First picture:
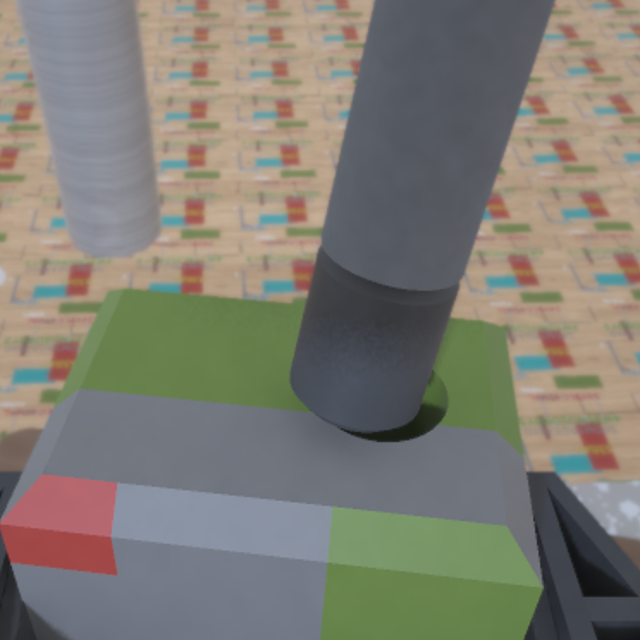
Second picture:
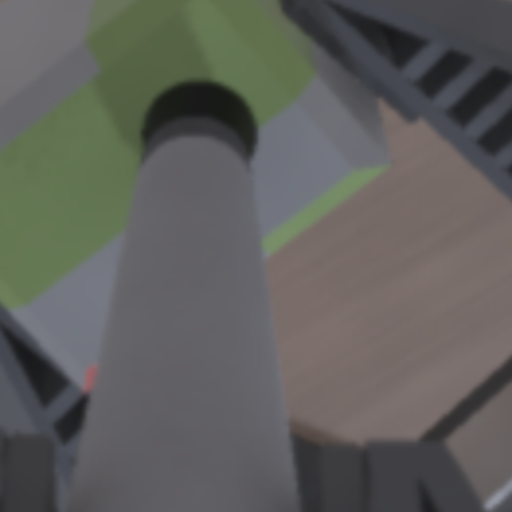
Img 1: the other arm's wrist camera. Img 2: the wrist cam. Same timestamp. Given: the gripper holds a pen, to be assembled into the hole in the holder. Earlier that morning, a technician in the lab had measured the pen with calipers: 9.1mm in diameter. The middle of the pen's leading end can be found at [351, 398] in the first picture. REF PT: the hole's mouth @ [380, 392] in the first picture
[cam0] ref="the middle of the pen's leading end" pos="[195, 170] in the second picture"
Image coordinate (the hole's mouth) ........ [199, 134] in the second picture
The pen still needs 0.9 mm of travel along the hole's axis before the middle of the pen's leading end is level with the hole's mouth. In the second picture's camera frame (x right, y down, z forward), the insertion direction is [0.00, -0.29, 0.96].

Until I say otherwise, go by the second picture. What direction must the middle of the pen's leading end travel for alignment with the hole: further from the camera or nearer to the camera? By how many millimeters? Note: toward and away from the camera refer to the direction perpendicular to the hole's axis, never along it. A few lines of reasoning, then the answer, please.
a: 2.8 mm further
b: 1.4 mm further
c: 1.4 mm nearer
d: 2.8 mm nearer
The second picture: leading end at [195, 170], hole at [199, 134]
The first picture: leading end at [351, 398], hole at [380, 392]
Let g be the gap along the axis, d the offset away from the second picture's camera, and s the offset to the right in the second picture
s ≈ -0.3 mm
In the second picture it looks 2.9 mm out along the axis: 0.35 g + 0.93 d = 2.9
In the first picture it looks -0.8 mm out along the axis: 0.72 g - 0.55 d - 0.42 s = -0.8
Solving: g = 0.9 mm, d = 2.8 mm
Answer: d
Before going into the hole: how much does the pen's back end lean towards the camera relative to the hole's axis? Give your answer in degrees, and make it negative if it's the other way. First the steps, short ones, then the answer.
Leading end at [195, 170]
50 mm back along its center line: [190, 324]
If it were straight, that would be at [182, 504]
The difference has a component of 169.9 px nearer to the camera
At about 16.13 px/mm, that's 169.9 / 16.13 = 10.5 mm
Its back end leans asin(10.5 / 50) = 12° that way, so its leading end points further from the camera
Answer: 12
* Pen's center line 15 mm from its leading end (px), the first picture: [407, 198]
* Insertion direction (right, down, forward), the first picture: [-0.02, 0.78, 0.62]
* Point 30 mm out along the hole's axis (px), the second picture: [194, 295]
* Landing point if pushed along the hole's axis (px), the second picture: [195, 165]
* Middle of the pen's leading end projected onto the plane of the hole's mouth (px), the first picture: [350, 408]
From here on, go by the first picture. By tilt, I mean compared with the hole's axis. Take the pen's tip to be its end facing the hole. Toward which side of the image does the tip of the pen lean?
Left
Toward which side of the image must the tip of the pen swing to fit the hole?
Right
